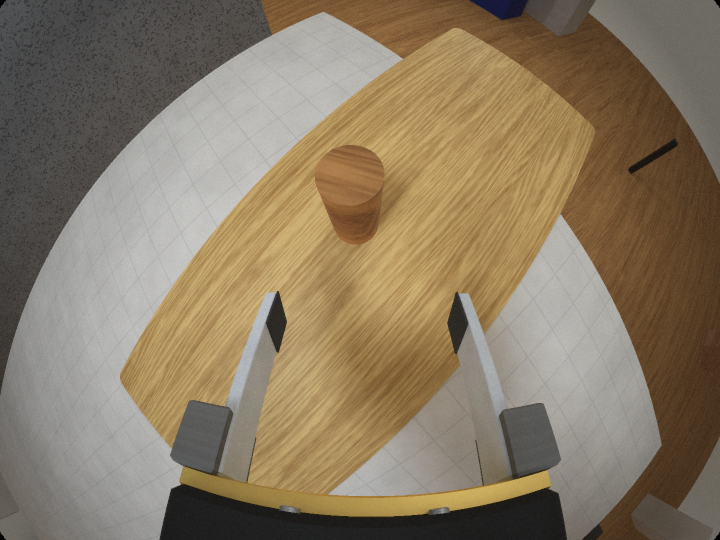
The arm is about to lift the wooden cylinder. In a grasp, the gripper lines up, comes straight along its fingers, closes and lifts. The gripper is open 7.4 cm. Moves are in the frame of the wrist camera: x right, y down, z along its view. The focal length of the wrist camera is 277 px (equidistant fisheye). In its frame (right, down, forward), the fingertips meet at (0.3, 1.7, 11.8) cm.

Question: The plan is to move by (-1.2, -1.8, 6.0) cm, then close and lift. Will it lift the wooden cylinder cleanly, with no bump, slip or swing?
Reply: No.

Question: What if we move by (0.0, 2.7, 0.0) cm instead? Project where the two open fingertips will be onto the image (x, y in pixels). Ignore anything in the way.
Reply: (285, 365) and (448, 366)

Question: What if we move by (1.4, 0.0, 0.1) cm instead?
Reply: (314, 307) and (478, 306)

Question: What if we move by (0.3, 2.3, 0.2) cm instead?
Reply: (292, 356) and (452, 356)

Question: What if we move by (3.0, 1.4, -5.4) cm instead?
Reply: (345, 392) and (584, 369)
